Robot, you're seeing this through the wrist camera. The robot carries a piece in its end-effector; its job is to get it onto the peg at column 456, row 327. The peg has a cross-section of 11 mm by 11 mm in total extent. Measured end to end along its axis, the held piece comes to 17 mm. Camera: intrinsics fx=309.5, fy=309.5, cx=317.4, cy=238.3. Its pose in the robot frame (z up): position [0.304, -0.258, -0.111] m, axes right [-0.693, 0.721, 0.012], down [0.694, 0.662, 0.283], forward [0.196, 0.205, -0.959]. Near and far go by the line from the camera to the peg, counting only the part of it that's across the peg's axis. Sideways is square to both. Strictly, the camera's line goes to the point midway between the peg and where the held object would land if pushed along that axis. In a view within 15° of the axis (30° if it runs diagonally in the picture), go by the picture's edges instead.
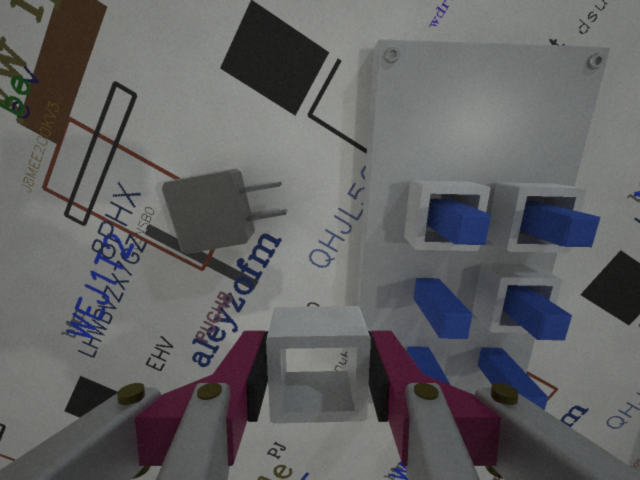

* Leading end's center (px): [316, 344]
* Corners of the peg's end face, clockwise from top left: [446, 316], [471, 316], [467, 338], [442, 338]
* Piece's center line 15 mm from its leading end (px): [318, 376]
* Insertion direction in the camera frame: [-0.01, -0.28, 0.96]
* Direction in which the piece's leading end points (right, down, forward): [-0.03, -0.25, 0.97]
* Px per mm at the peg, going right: 2.7
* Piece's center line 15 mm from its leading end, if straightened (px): [317, 378]
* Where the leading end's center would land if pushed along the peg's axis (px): [316, 314]

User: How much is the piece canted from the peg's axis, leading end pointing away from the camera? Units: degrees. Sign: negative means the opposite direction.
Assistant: +1

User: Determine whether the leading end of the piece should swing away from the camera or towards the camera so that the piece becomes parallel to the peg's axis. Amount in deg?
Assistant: Towards, 1°

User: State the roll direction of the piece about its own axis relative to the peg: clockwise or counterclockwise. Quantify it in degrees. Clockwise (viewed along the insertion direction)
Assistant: Counterclockwise, 1°

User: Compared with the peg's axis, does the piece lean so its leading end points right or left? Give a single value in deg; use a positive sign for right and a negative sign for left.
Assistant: -2

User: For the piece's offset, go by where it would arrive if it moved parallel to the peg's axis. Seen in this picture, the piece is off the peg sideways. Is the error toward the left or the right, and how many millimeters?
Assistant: Toward the left, 46.5 mm

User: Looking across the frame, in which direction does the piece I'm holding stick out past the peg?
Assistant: To the left.

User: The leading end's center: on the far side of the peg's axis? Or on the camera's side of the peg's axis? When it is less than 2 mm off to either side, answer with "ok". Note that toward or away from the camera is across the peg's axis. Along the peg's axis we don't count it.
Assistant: Camera's side

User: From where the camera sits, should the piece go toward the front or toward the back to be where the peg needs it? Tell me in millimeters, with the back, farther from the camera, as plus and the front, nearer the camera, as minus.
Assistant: +26.6 mm

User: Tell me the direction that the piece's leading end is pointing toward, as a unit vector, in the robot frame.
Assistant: [0.04, 0.01, -1.00]

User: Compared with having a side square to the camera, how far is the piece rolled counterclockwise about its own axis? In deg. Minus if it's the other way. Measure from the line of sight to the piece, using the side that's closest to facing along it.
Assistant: -2

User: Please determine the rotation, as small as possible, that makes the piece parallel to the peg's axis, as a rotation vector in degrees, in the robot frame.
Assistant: [-1, 2, 0]

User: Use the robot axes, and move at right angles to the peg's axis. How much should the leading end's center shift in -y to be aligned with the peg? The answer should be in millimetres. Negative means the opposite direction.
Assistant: -42.4

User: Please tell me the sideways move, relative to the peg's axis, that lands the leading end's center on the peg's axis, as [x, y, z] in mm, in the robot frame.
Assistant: [-32.8, 42.4, 0.0]
